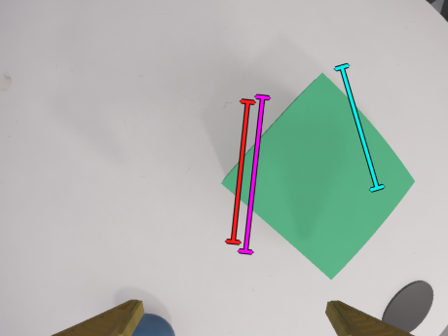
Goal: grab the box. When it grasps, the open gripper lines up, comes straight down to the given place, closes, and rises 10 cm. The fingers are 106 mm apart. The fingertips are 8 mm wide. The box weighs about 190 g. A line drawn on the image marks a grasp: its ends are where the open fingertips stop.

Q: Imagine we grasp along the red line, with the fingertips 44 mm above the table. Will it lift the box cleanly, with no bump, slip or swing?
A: No.
